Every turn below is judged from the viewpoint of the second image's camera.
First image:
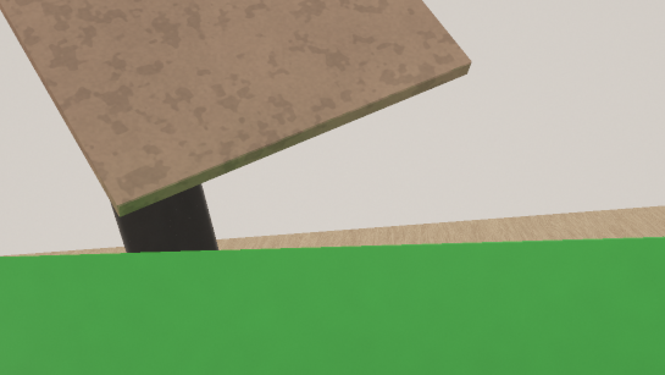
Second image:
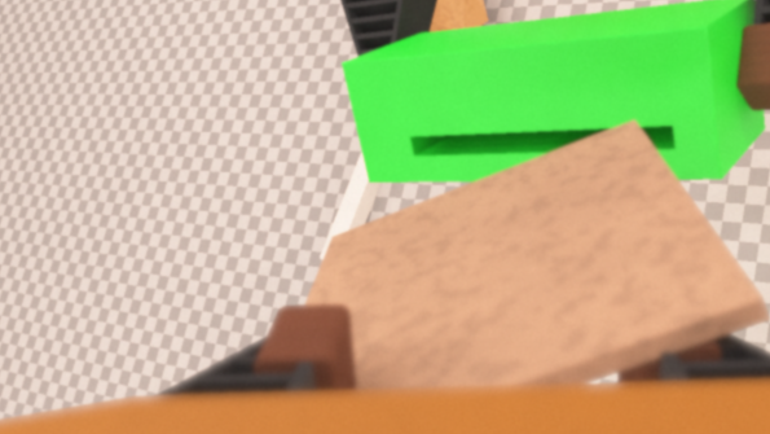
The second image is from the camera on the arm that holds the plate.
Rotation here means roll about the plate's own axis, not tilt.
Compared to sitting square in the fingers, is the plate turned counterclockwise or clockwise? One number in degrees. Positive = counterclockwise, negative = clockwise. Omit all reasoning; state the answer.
20.0
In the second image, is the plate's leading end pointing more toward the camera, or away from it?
away
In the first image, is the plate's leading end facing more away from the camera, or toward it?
toward
